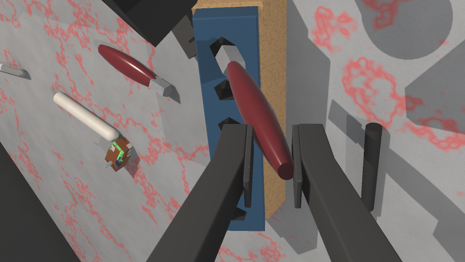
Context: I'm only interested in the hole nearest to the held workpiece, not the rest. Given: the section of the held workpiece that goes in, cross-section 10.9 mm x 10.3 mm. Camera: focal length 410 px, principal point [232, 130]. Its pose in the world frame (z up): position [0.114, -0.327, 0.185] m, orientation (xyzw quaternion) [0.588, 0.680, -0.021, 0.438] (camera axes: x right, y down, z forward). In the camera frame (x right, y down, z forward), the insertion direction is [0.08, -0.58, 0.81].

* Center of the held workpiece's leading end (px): [226, 54]
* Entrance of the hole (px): [222, 49]
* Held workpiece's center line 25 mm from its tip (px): [242, 83]
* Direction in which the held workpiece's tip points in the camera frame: [-0.26, -0.63, 0.73]
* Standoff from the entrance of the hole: 8 mm
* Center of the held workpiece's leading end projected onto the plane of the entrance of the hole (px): [228, 47]
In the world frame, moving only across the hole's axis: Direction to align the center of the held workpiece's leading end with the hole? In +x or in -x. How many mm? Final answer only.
1 mm +x
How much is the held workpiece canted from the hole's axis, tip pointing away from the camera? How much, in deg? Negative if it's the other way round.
-1
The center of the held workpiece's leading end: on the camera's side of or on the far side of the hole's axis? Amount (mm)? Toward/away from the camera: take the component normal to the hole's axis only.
2 mm to the camera's side
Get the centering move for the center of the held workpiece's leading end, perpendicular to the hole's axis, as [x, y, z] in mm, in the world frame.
[1.2, -2.2, 1.5]
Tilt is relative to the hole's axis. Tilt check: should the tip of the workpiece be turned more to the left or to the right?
right
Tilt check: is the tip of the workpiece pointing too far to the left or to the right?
left
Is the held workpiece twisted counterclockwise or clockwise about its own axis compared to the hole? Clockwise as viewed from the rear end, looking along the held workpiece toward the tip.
Counterclockwise
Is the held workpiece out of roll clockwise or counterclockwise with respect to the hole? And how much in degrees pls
20 deg counterclockwise
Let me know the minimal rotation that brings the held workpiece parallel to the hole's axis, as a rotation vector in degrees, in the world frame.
[19, -6, 4]
